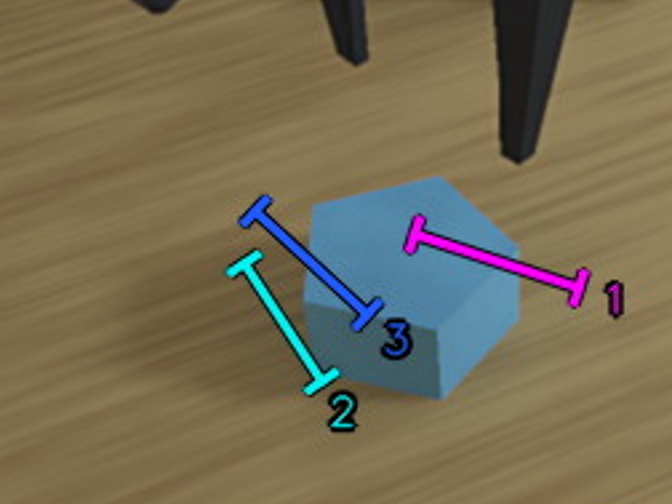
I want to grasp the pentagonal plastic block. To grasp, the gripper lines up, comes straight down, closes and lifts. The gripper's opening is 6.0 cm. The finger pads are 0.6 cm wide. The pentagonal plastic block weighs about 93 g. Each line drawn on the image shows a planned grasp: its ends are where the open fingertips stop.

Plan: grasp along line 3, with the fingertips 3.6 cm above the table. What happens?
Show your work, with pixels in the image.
Open fingertips: [255, 211] and [367, 314]
Way in: clear.
Between the pads: nothing. They close 0.3 cm short of it.
Answer: The fingers miss it, and close on air.
